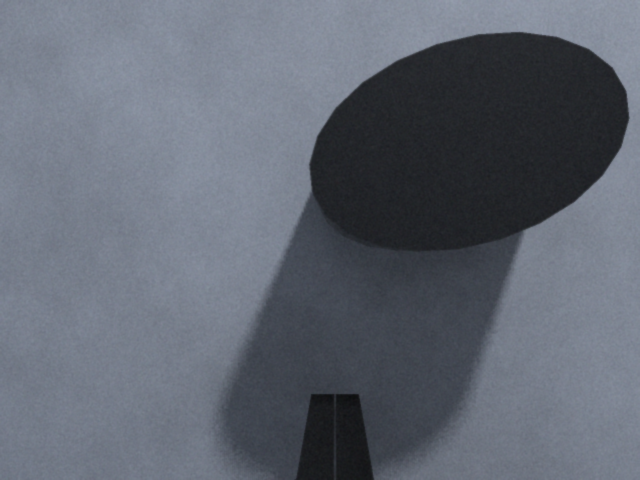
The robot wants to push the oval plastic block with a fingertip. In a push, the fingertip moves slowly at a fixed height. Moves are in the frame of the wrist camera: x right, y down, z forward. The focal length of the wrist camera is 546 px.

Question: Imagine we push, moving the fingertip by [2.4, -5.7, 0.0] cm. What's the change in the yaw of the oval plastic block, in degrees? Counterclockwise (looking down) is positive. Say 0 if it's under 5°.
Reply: 0

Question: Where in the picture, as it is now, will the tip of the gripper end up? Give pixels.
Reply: [425, 197]

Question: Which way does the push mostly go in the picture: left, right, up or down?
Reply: up

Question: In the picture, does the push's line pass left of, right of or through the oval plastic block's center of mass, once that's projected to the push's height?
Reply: Through it

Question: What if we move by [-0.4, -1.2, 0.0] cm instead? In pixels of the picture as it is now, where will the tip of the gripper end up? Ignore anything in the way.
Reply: [318, 366]
